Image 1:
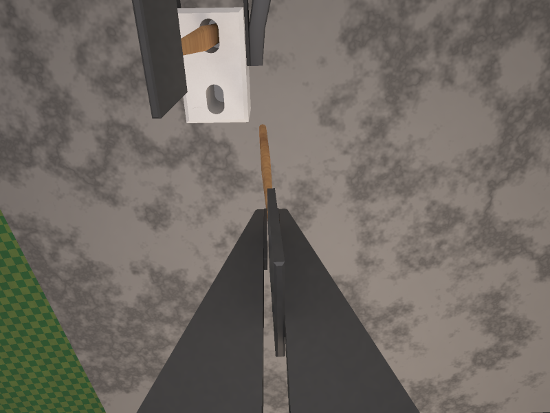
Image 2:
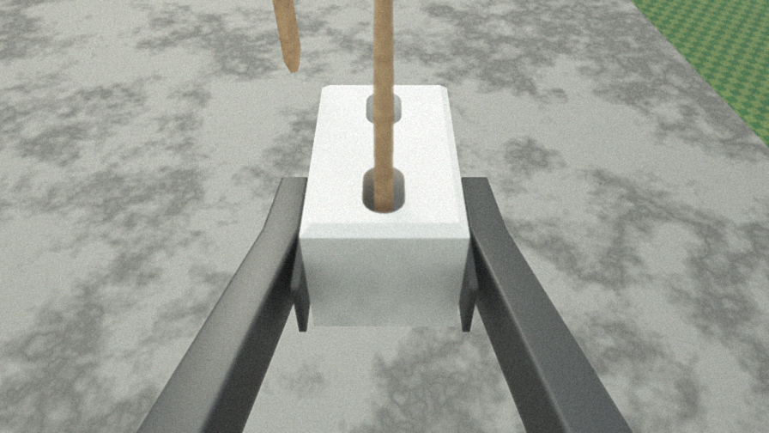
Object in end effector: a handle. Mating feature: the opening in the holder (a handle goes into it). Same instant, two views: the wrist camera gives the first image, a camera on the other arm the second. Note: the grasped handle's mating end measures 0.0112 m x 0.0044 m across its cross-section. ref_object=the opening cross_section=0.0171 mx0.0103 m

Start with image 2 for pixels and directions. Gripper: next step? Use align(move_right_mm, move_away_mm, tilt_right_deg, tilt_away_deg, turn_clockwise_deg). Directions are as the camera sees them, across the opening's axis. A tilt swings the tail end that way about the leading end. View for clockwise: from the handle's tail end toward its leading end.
align(25.2, -21.9, 2, 0, 0)
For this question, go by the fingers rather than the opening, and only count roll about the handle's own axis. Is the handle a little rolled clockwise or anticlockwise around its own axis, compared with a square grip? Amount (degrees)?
0°
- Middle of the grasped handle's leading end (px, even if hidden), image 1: (262, 131)
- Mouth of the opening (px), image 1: (215, 99)
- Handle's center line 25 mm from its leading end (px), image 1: (263, 144)
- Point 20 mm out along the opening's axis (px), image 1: (210, 107)
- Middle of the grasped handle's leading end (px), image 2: (294, 66)
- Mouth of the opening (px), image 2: (383, 108)
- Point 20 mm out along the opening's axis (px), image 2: (383, 41)
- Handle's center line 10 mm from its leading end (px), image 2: (289, 35)
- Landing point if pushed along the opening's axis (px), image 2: (295, 72)
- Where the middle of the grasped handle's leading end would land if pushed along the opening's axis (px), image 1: (262, 130)
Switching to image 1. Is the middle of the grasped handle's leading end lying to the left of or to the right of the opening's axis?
Right
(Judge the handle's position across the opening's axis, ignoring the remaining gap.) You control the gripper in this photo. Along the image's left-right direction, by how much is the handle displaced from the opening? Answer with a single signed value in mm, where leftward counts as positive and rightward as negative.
-27.6 mm
